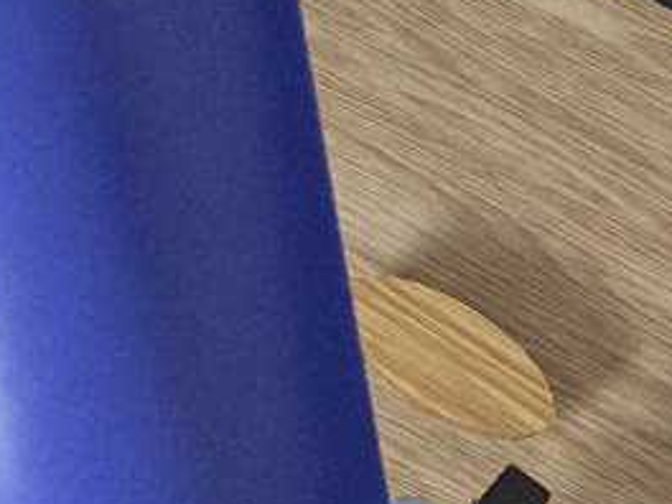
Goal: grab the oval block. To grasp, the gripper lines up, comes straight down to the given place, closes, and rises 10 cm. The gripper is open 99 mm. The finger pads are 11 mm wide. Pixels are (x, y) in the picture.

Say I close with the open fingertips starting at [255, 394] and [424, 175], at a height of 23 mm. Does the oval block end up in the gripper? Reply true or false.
false
